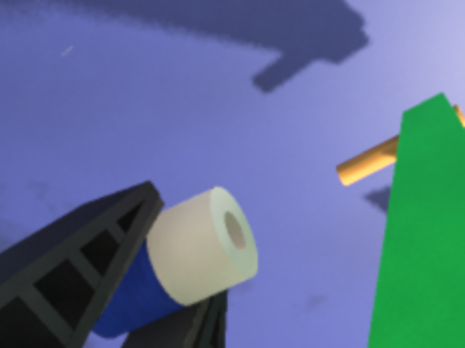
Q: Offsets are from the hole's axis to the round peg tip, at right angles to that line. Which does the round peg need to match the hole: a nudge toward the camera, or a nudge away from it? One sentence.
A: It needs a nudge toward the camera.
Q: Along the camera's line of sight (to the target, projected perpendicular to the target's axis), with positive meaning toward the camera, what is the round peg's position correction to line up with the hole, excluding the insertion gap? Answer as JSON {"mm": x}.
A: {"mm": 73}
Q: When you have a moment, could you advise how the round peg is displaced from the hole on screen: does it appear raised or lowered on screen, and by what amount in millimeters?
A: Raised, 1 mm
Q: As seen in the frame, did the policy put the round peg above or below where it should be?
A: Above
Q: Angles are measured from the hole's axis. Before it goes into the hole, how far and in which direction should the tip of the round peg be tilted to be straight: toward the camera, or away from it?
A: 8° toward the camera
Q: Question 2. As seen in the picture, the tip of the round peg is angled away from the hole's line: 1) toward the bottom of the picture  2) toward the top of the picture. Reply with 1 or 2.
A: 1
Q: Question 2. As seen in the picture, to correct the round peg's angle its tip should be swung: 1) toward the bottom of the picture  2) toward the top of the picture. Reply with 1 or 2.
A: 2
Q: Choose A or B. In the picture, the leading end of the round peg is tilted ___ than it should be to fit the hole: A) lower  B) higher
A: A
